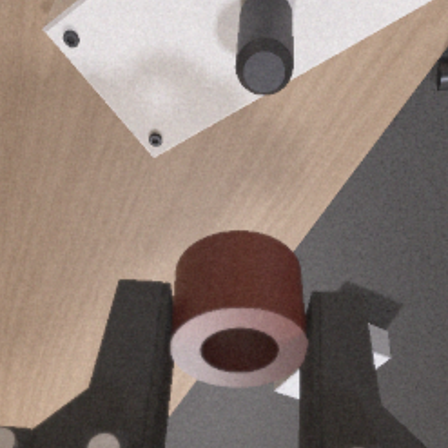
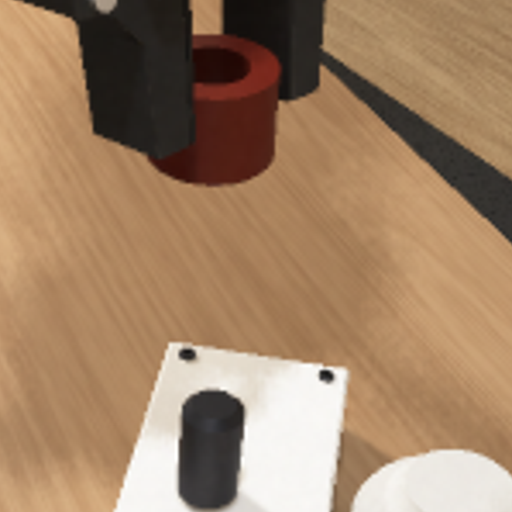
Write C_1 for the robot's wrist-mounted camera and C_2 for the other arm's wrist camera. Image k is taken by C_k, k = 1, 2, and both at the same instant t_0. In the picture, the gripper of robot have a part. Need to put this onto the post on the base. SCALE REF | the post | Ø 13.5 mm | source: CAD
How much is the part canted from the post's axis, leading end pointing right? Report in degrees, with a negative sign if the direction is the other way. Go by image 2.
+2
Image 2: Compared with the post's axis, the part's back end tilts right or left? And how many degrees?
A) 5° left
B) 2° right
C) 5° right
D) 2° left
D
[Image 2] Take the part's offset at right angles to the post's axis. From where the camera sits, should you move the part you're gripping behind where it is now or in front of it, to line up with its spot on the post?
In front
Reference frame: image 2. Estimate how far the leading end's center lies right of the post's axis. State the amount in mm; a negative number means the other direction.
-5.0
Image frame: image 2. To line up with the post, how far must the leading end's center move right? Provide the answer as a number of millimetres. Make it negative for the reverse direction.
+5.0
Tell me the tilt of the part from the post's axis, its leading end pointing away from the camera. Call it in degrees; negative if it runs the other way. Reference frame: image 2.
+2
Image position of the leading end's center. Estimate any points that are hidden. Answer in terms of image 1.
[238, 276]
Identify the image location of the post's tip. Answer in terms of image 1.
[264, 72]
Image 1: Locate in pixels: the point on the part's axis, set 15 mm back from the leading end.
[239, 339]
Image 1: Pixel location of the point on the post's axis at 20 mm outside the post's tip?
[262, 125]
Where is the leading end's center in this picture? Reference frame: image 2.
[209, 151]
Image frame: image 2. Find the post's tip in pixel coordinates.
[214, 403]
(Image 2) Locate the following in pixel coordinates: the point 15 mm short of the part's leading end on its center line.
[212, 79]
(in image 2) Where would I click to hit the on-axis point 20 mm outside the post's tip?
[221, 326]
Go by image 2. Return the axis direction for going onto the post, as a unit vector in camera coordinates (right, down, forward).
[-0.09, 0.79, 0.61]
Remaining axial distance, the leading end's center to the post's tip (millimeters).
53.9 mm
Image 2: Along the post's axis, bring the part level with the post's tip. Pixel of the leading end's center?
[193, 375]
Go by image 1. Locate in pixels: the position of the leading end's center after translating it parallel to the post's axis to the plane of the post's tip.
[248, 110]
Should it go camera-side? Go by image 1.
Yes.
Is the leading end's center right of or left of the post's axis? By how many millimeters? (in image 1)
left, 3.3 mm
